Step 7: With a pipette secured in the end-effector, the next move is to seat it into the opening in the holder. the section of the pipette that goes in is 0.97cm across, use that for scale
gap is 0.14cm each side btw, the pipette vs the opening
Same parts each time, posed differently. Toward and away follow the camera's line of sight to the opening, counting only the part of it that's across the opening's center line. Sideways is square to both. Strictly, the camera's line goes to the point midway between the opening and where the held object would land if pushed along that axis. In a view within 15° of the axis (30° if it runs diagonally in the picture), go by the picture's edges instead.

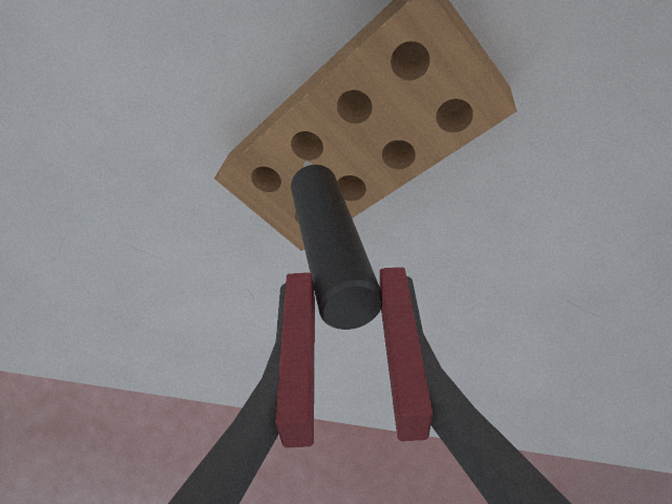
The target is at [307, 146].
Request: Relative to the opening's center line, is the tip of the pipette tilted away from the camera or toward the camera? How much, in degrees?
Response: away, 13°
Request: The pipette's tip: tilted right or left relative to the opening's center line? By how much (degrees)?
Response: left, 16°
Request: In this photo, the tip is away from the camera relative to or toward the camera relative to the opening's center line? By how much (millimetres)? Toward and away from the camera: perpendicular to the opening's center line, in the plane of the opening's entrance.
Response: toward, 0.9 mm
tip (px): [307, 163]
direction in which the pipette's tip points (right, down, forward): [-0.20, -0.59, 0.79]
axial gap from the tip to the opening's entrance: 12.0 mm

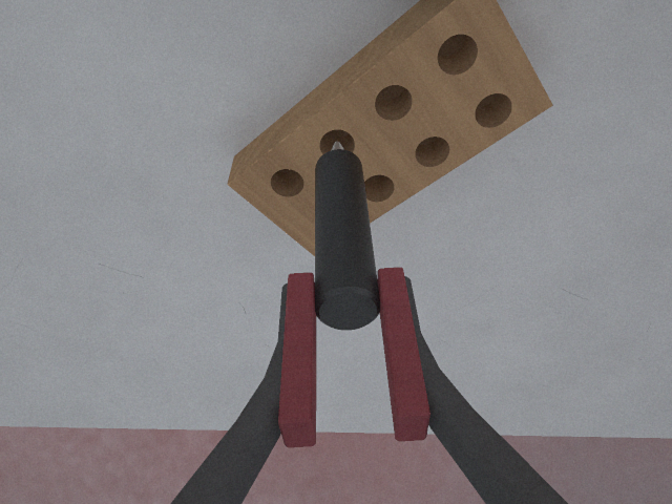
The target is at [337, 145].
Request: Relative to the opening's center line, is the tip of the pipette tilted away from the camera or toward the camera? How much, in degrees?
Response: 0°
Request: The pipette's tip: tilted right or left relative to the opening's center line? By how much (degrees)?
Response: 0°
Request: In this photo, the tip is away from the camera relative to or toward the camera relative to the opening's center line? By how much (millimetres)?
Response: toward, 1.5 mm
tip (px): [337, 143]
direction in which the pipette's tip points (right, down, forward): [-0.04, -0.68, 0.73]
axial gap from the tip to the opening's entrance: 1.2 mm

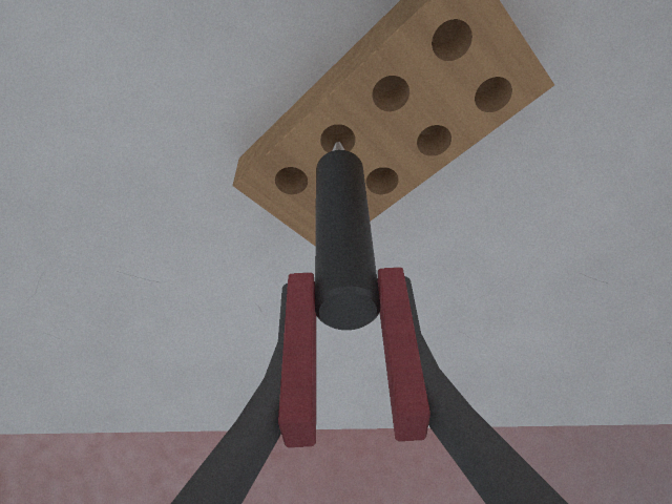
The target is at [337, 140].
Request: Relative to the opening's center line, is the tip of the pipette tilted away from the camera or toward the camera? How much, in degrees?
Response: 0°
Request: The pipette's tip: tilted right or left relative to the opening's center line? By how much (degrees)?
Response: 0°
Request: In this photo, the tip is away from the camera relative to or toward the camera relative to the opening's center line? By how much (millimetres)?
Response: 0.0 mm
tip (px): [338, 144]
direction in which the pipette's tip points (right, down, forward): [-0.04, -0.68, 0.74]
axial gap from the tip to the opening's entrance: 2.8 mm

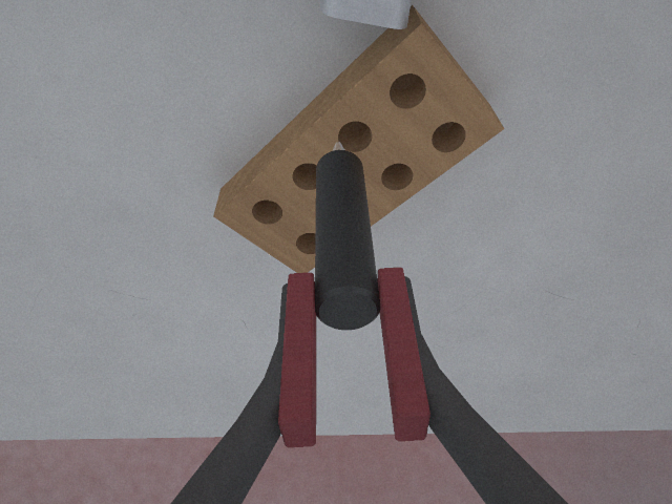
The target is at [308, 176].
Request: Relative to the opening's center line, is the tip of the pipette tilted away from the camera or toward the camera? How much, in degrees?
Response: 0°
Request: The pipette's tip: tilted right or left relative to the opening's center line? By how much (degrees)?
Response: 0°
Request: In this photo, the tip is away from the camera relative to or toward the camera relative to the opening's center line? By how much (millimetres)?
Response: toward, 18.5 mm
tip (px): [338, 144]
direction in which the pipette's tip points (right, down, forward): [-0.04, -0.68, 0.74]
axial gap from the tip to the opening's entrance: 7.4 mm

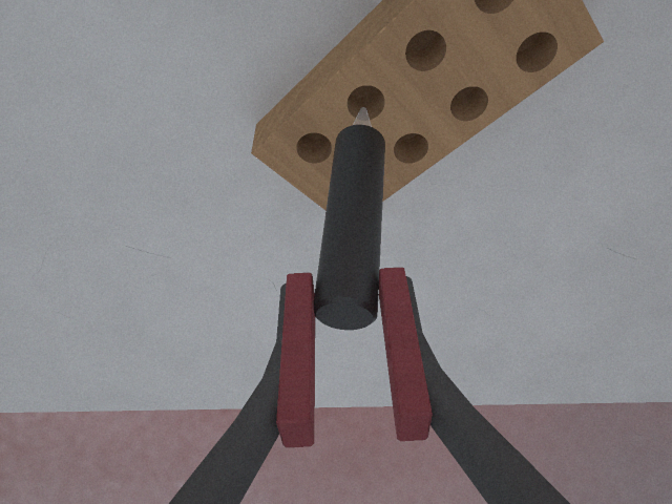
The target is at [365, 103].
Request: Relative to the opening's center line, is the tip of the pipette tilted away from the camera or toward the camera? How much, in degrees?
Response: toward, 8°
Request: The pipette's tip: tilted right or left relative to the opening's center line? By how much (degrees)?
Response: right, 8°
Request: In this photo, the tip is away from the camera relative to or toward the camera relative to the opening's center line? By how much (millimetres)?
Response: away, 1.0 mm
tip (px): [363, 109]
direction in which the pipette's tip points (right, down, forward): [0.08, -0.81, 0.58]
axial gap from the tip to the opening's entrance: 1.9 mm
